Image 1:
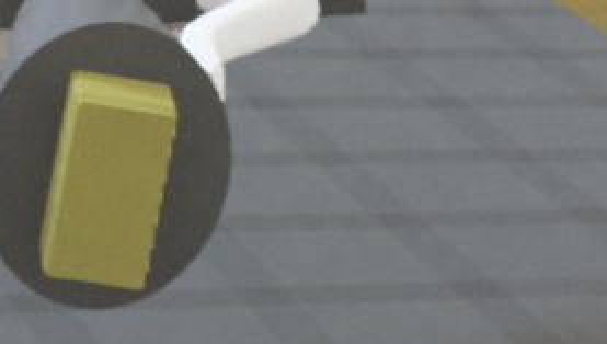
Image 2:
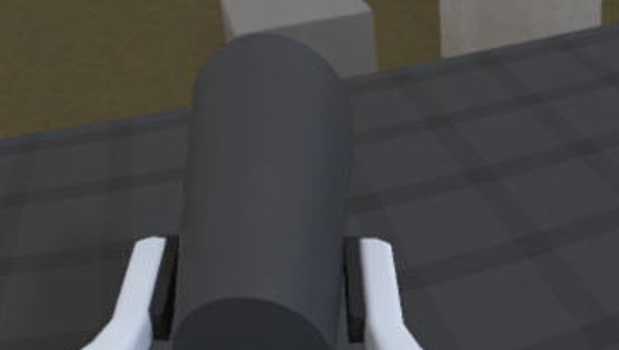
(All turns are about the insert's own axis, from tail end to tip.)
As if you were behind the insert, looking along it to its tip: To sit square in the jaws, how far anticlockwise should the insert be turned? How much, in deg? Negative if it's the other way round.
-12
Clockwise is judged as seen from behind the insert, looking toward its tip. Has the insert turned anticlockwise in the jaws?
yes
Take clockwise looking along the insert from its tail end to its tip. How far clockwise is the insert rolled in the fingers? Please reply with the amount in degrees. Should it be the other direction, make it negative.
-12
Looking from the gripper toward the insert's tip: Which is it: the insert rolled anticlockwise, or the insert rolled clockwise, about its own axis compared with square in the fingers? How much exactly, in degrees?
anticlockwise, 12 degrees
